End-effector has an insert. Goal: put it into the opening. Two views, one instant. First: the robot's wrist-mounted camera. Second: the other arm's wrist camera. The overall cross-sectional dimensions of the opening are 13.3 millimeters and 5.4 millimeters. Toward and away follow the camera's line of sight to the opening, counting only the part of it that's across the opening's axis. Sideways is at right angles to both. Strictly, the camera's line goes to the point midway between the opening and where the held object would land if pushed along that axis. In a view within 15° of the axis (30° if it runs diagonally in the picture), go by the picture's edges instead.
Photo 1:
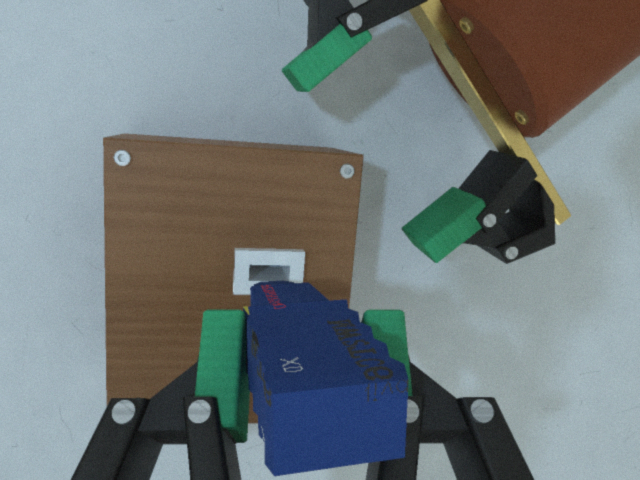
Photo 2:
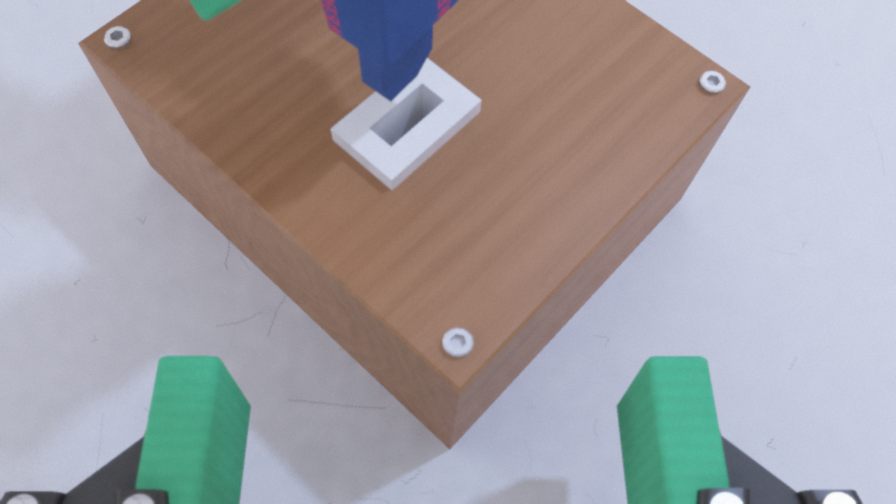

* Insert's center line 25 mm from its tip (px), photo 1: (285, 312)
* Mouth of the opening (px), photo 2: (407, 114)
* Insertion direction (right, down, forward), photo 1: [-0.20, -0.23, 0.95]
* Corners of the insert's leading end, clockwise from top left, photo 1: (260, 281), (281, 280), (281, 287), (260, 289)
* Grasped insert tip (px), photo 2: (398, 85)
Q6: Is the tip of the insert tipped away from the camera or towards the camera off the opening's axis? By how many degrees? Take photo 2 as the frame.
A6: 1° away
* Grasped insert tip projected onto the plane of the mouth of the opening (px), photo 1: (268, 278)
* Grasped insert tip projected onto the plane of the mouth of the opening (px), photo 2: (399, 107)
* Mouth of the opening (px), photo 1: (269, 273)
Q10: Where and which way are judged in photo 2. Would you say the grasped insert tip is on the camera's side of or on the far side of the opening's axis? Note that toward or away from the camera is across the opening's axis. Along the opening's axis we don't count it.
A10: Far side
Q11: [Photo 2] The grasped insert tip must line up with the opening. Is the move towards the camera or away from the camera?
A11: Towards
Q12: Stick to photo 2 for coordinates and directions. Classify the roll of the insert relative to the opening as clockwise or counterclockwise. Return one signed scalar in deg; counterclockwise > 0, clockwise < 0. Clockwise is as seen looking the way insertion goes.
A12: +4
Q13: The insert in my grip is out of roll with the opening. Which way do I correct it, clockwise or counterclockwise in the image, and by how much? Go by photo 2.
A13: Clockwise, by 4°.
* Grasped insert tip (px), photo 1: (271, 284)
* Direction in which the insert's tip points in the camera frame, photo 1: [-0.22, -0.22, 0.95]
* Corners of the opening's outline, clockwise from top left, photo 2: (368, 128), (422, 82), (444, 100), (391, 146)
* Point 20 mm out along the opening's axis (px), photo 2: (405, 37)
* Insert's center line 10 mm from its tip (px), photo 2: (396, 46)
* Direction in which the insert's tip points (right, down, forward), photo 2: [-0.02, 0.40, 0.92]
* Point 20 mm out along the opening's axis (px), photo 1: (278, 292)
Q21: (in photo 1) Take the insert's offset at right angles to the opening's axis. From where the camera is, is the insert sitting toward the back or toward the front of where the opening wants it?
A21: back
